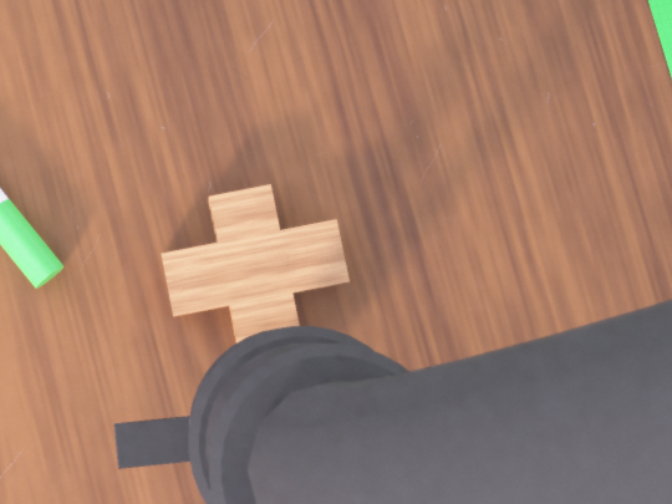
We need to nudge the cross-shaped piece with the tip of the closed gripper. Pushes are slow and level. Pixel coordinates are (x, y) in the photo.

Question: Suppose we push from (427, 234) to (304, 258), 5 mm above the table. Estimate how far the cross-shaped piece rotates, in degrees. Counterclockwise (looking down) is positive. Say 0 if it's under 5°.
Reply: 0
